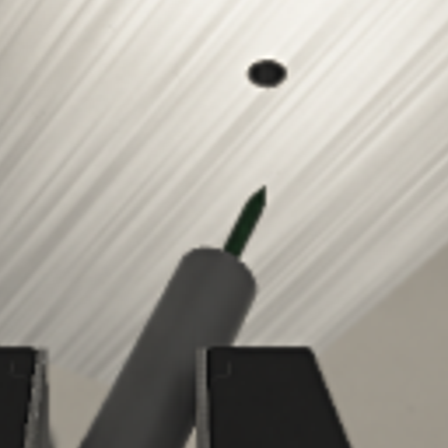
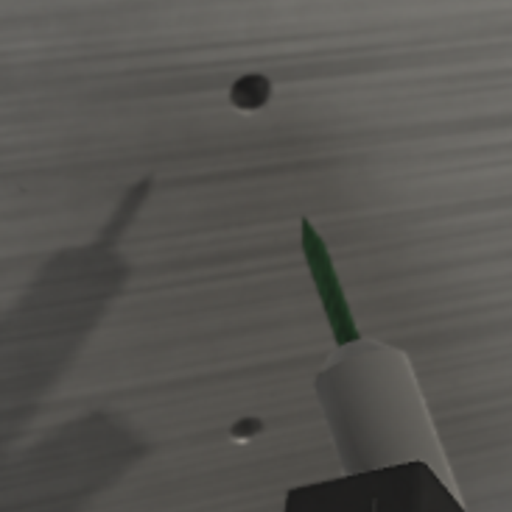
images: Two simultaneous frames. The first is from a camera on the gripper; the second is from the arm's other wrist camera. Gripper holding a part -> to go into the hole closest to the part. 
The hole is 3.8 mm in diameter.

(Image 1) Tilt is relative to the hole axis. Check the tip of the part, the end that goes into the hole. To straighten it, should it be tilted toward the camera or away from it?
Toward the camera
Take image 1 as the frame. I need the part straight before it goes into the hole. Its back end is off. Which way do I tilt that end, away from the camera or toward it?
Away from the camera.
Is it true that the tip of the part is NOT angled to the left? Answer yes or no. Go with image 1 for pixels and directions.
yes
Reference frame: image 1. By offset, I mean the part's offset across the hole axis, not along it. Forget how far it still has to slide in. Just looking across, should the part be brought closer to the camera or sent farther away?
farther away
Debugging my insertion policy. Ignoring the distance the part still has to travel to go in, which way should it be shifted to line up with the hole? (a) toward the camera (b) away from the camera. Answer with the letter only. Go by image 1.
b
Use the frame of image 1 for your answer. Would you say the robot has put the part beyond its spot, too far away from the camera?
No
